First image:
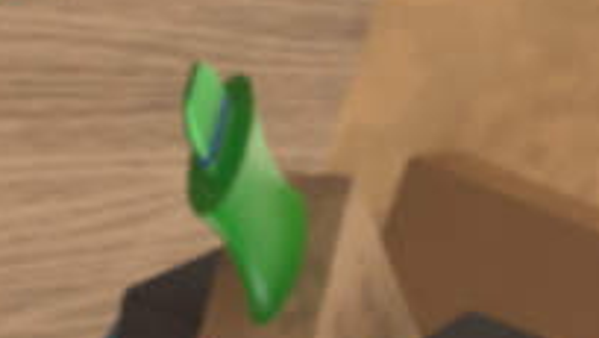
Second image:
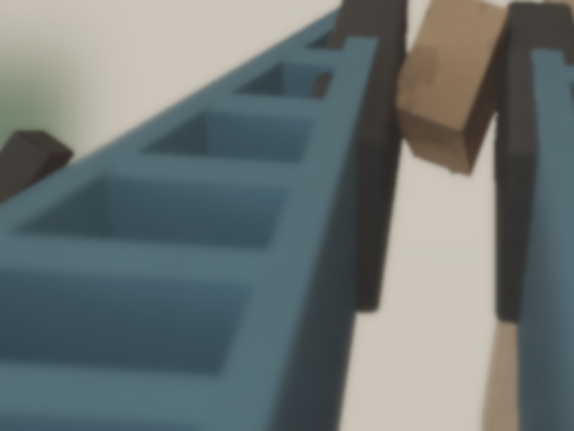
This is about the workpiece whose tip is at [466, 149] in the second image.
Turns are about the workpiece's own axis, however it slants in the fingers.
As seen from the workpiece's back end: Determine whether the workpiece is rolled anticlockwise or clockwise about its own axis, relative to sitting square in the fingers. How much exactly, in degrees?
clockwise, 17 degrees
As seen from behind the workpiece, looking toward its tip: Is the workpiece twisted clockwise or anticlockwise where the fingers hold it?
clockwise
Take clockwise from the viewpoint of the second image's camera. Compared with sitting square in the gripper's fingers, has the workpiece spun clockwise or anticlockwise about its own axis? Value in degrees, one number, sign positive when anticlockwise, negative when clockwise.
-17
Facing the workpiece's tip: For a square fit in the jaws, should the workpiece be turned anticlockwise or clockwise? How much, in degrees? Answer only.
clockwise, 17 degrees
